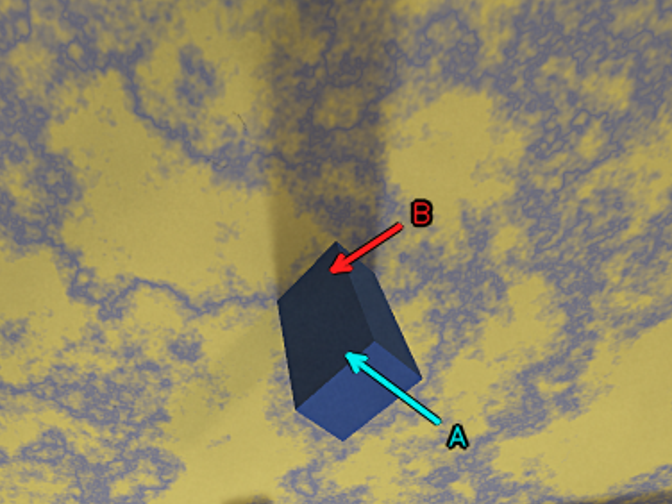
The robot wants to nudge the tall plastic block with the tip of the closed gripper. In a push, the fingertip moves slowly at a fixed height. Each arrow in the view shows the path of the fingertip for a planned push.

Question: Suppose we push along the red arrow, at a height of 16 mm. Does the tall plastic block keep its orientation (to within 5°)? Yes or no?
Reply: No
